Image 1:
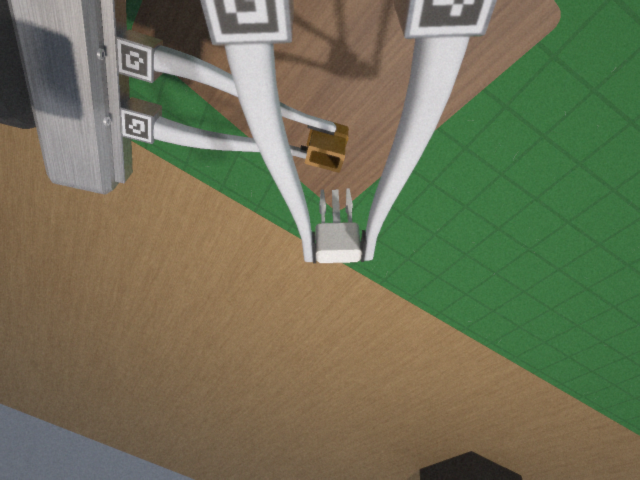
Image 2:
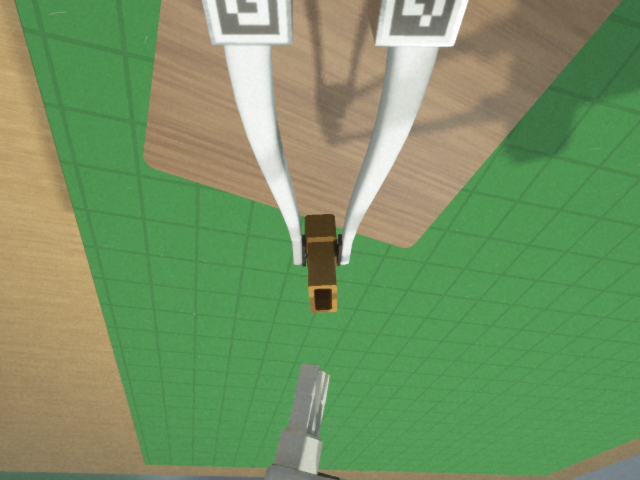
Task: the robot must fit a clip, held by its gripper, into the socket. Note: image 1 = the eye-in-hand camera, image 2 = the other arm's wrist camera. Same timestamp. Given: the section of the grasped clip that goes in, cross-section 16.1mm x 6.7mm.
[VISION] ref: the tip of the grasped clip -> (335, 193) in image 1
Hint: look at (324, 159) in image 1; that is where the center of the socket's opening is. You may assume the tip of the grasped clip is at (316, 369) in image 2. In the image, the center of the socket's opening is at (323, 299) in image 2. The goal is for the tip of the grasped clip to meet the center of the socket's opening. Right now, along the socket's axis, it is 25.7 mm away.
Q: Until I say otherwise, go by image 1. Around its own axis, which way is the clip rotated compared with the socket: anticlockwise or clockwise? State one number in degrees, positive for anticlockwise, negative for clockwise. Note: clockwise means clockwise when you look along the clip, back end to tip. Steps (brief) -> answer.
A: Across its tip, its midline runs from (320, 194) to (349, 193)
Matched to the socket, that would run from (321, 191) to (348, 195)
So it's rolled about 15° anticlockwise
So: 15
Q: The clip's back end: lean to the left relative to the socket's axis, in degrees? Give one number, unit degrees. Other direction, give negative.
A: -6
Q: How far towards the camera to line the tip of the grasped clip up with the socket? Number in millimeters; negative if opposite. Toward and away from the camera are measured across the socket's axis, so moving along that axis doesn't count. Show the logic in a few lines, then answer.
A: Image 1: tip at (335, 193), socket at (324, 159)
Image 2: tip at (316, 369), socket at (323, 299)
Let g be the gap along the axis, d the offset away from image 1's camera, and s the offset to the right in image 1
s ≈ 7.5 mm
In image 1 it looks 15.9 mm out along the axis: 0.45 g + 0.89 d - 0.04 s = 15.9
In image 2 it looks 26.2 mm out along the axis: 0.85 g + 0.09 d + 0.52 s = 26.2
Solving: g = 25.7 mm, d = 5.2 mm
So: 5.2
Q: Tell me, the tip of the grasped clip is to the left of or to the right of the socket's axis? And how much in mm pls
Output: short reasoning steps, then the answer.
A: Tip at (335, 193), socket at (324, 159)
Gap along the axis ≈ 25.7 mm
Pushed straight in, it lands at (337, 169)
Its miss has a component of 13.3 px to the right
Scale that way ≈ 1.78 px/mm
Offset = 13.3 / 1.78 = 7.5 mm
So: right, 7.5 mm
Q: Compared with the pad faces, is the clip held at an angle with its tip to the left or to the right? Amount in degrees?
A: 0°
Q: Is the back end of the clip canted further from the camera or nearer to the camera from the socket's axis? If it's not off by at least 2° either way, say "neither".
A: further
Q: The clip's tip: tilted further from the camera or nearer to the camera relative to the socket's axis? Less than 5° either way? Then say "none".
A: nearer
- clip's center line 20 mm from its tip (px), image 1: (336, 224)
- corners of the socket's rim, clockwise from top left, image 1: (311, 149), (341, 157), (337, 169), (308, 161)
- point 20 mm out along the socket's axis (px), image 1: (322, 177)
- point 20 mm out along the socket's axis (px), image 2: (325, 345)
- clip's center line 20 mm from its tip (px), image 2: (304, 427)
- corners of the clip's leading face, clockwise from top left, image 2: (301, 363), (318, 365), (329, 375), (314, 373)
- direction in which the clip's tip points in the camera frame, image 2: [0.20, -0.83, 0.52]
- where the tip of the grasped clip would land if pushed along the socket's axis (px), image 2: (314, 310)
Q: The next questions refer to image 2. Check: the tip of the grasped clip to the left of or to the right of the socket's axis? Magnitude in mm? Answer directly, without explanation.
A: left, 3.7 mm
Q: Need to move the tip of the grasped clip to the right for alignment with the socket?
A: yes
